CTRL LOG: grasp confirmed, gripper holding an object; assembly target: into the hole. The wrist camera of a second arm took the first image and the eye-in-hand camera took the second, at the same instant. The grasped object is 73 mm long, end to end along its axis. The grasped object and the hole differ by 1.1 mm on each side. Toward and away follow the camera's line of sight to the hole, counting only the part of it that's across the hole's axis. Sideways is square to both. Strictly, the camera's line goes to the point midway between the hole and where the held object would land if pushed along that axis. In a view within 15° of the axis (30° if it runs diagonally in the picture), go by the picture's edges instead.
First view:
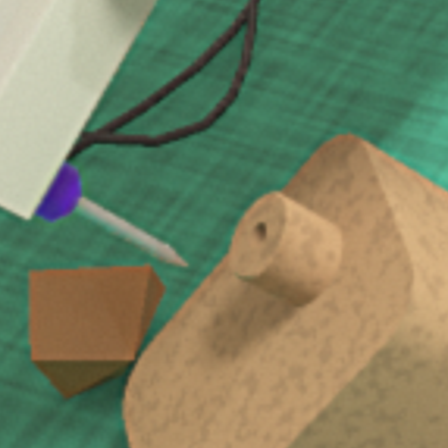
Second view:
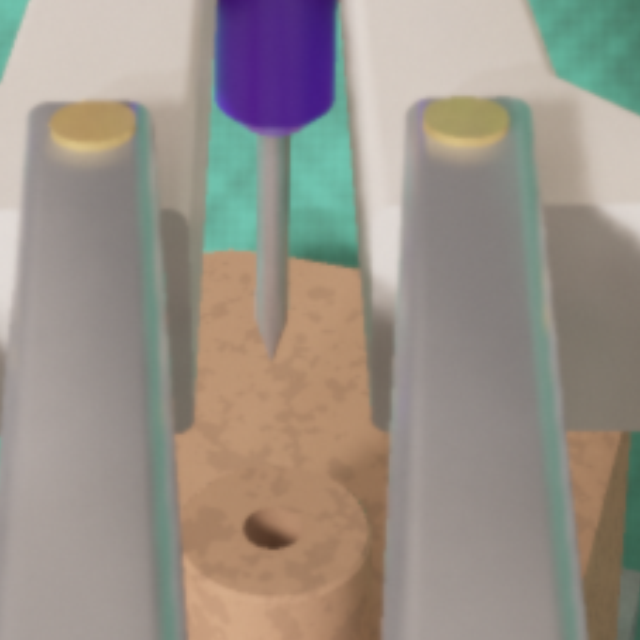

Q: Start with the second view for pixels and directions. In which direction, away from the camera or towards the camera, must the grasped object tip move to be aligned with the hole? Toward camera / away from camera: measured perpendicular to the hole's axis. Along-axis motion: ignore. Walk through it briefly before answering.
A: The second view: tip at (271, 357), hole at (273, 528)
The first view: tip at (186, 265), hole at (257, 235)
Let g be the gap along the axis, d the offset away from the second view's camera, and s the offset to the right in the second view
s ≈ 0.0 mm
In the second view it looks 13.8 mm out along the axis: 0.76 g + 0.66 d = 13.8
In the first view it looks 10.4 mm across the axis (down is positive): 0.99 d - 0.12 s = 10.4
Solving: g = 9.0 mm, d = 10.5 mm
So: towards
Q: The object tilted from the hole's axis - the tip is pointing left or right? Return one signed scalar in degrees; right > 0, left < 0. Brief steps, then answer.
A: Tip at (271, 357)
30 mm back along its center line: (275, 53)
If it were straight, that would be at (266, 46)
The difference has a component of 8.1 px right
At about 12.51 px/mm, that's 8.1 / 12.51 = 0.6 mm
Its back end leans asin(0.6 / 30) = 1° that way, so its tip points left
So: -1
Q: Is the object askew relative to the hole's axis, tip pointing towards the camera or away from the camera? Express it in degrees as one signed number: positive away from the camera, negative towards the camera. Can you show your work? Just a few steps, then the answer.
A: Tip at (271, 357)
30 mm back along its center line: (275, 53)
If it were straight, that would be at (266, 46)
The difference has a component of 6.5 px towards the camera
At about 5.89 px/mm, that's 6.5 / 5.89 = 1.1 mm
Its back end leans asin(1.1 / 30) = 2° that way, so its tip points away from the camera
So: 2
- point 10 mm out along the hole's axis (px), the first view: (212, 210)
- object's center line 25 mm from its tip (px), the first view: (66, 197)
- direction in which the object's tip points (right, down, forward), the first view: [0.72, 0.33, 0.61]
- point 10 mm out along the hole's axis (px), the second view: (271, 428)
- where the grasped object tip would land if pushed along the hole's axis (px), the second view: (272, 444)
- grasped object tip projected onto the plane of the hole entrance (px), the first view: (227, 286)
